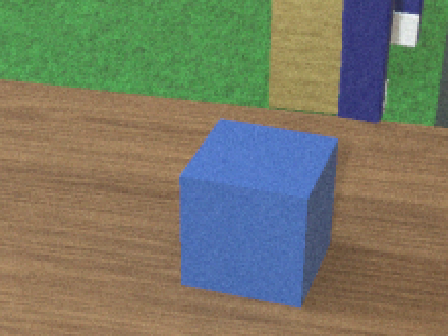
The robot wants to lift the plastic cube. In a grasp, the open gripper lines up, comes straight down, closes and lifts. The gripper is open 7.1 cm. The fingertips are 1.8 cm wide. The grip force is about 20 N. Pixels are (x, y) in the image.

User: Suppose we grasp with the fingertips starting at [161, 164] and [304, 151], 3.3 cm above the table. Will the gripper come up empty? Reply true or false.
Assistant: true
